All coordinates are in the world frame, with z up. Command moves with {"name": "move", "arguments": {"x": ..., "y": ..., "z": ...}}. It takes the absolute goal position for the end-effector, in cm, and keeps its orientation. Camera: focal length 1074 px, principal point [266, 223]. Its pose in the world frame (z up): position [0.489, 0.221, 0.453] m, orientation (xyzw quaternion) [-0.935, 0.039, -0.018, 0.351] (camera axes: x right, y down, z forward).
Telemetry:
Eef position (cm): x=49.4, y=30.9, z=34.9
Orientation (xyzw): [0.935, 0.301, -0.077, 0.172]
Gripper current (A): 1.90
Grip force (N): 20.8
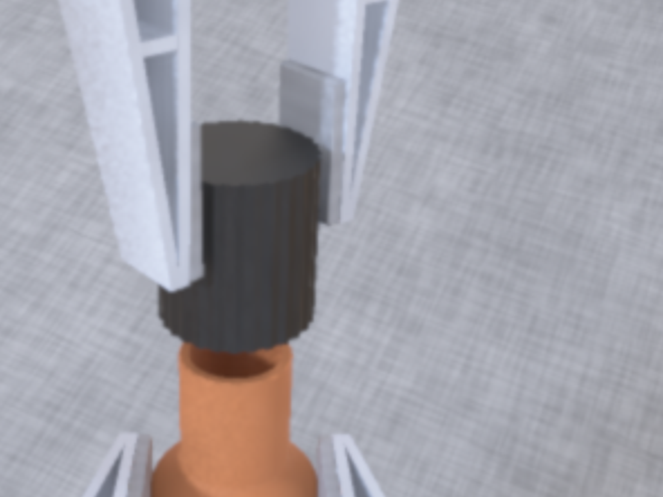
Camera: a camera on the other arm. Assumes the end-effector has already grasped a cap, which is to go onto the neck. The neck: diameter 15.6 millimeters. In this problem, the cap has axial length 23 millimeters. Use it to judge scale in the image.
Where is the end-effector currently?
x=49.4, y=30.9, z=34.9
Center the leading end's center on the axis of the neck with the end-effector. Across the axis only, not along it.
{"name": "move", "arguments": {"x": 49.4, "y": 30.9, "z": 34.9}}
